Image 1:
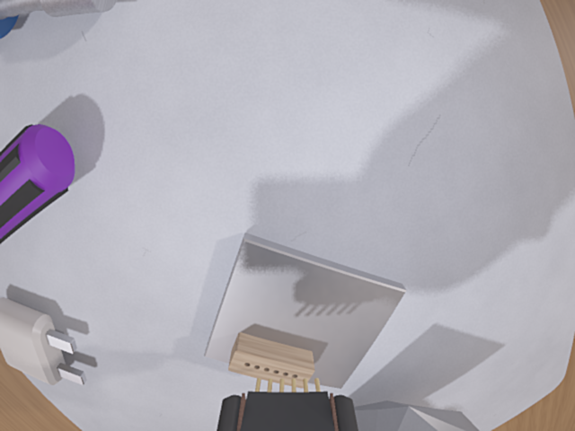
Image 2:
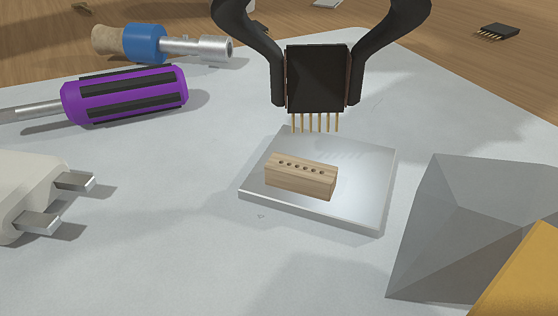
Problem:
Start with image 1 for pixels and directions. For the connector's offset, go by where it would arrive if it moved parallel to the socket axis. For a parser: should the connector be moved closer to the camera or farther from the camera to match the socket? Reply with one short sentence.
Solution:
It should be moved farther from the camera.

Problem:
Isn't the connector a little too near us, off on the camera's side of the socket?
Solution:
Yes

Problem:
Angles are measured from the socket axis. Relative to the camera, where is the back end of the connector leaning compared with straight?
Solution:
Toward the camera

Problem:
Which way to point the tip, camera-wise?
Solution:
Toward the camera.

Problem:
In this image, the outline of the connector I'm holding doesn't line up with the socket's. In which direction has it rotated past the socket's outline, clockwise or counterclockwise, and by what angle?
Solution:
Counterclockwise, 20.8°.

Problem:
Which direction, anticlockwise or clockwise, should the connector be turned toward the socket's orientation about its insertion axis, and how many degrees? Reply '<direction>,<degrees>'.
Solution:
clockwise,20.8

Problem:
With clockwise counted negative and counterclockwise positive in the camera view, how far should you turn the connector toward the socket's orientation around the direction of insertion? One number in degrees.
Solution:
-20.8°

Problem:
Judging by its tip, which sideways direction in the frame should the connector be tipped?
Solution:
Left

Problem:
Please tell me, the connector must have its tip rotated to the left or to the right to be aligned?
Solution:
To the left.

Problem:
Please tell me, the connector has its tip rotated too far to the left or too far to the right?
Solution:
Too far to the right.

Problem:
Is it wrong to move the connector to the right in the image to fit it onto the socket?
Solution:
Yes

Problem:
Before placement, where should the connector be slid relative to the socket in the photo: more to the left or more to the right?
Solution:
It should be slid more to the left.

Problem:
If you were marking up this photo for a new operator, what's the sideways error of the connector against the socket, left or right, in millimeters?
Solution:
Right, 5.3 mm
